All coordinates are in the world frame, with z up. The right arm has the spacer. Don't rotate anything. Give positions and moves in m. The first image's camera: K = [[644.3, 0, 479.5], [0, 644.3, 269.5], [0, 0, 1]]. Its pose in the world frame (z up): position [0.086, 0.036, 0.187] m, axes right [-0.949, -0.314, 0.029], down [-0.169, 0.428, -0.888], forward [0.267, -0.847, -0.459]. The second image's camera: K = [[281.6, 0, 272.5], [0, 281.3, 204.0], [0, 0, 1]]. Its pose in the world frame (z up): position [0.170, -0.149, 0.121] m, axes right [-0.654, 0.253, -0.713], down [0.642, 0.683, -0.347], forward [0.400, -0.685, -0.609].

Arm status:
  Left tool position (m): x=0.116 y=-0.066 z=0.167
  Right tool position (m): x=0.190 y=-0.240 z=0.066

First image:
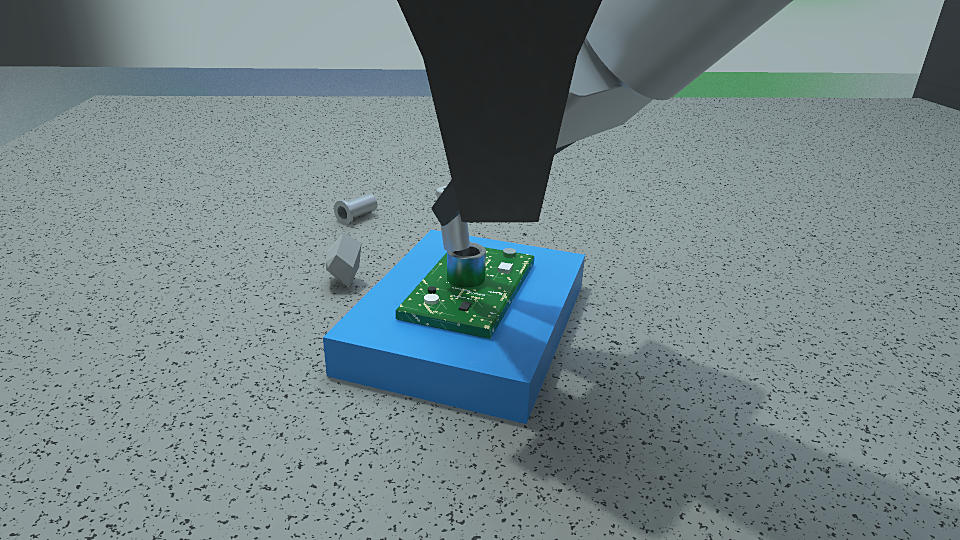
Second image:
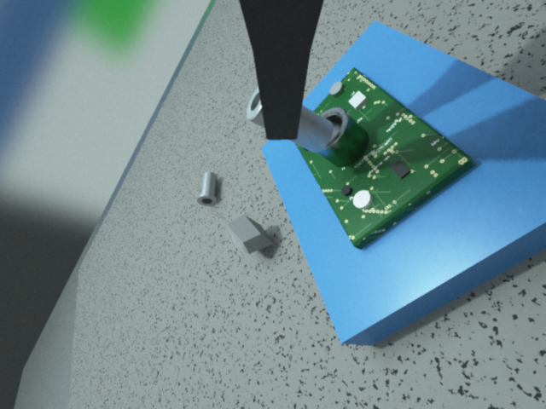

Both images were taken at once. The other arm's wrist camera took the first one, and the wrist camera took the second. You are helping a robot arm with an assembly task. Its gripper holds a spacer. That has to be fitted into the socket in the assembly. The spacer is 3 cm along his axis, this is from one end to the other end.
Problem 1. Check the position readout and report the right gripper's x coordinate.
0.190 m
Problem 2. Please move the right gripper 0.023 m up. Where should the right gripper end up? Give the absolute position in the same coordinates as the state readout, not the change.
x=0.190 y=-0.240 z=0.089
